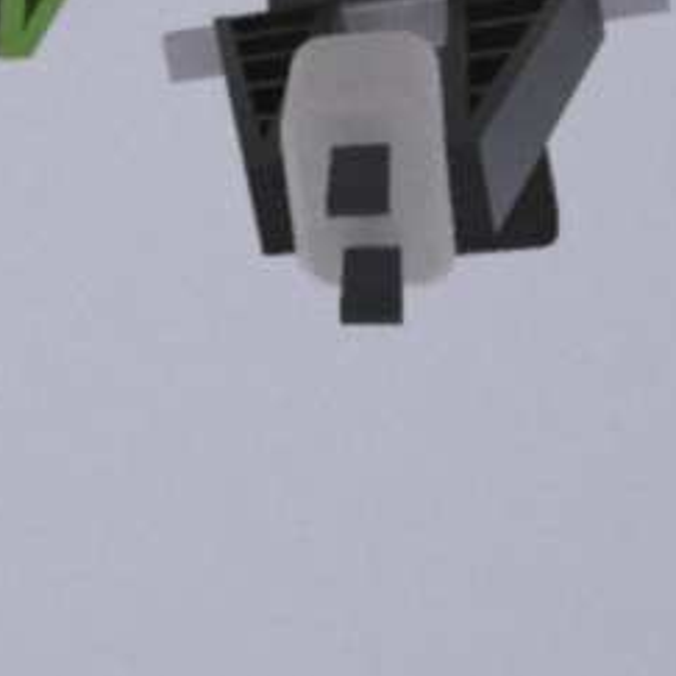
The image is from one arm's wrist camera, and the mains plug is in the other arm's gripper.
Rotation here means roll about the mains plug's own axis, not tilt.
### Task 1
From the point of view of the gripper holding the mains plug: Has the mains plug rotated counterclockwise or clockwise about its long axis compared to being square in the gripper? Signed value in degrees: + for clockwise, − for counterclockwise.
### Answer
-5
